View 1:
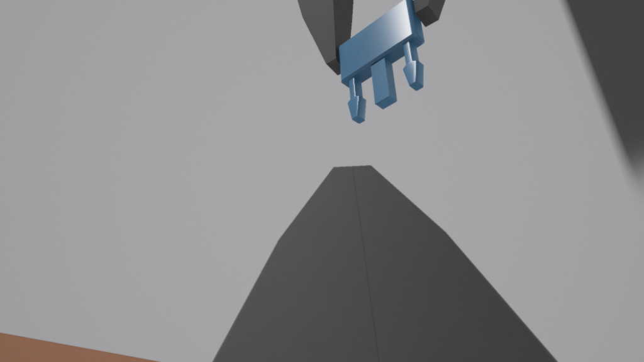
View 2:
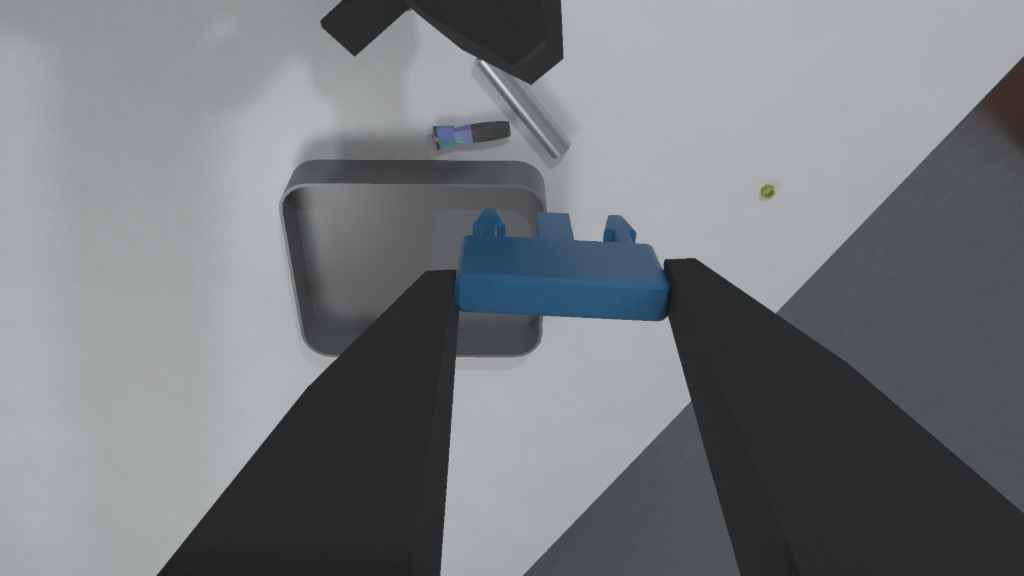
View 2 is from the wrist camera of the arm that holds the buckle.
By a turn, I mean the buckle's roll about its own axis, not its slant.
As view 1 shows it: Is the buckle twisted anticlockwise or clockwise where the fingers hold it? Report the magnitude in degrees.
Anticlockwise, 6.1°
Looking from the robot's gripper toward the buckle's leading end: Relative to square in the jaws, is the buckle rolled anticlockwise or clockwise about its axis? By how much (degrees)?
Clockwise, 6.1°
